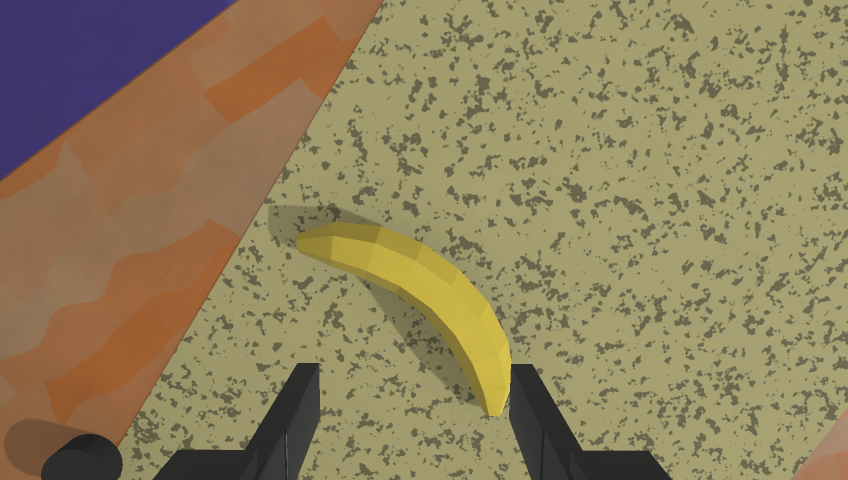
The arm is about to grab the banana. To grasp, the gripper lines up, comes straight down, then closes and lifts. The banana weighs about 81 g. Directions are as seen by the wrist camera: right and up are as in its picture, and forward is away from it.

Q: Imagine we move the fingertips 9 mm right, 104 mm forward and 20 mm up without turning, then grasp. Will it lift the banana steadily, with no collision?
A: No

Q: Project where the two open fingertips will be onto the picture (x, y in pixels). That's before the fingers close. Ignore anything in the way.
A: [377, 294] and [493, 295]

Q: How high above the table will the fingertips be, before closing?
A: 28 mm

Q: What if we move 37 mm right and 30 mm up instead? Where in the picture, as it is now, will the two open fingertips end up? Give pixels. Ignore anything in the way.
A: [432, 298] and [622, 299]

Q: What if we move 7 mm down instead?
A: [319, 412] and [509, 413]
